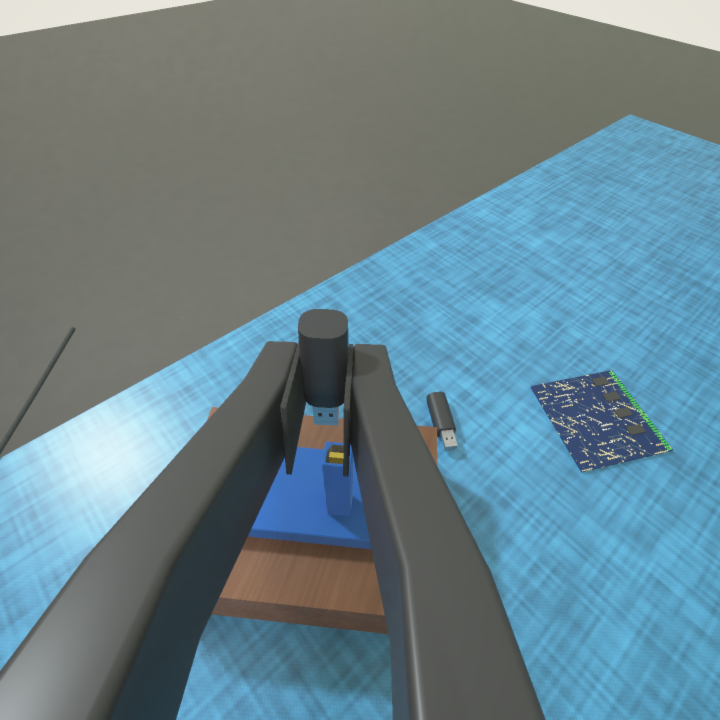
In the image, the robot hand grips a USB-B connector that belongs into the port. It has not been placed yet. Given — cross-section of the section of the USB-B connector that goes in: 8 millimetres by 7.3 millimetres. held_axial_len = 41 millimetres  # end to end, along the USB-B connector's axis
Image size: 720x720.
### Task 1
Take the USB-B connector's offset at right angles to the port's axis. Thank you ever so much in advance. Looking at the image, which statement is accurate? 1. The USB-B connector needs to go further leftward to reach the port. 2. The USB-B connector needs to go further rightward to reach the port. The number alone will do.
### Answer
2

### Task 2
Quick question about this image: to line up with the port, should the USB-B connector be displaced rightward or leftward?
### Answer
It should be displaced rightward.

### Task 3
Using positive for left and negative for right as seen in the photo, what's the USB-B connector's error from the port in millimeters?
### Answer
+3.0 mm

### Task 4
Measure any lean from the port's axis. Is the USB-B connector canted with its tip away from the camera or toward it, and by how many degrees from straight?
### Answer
Tip toward the camera, 5°
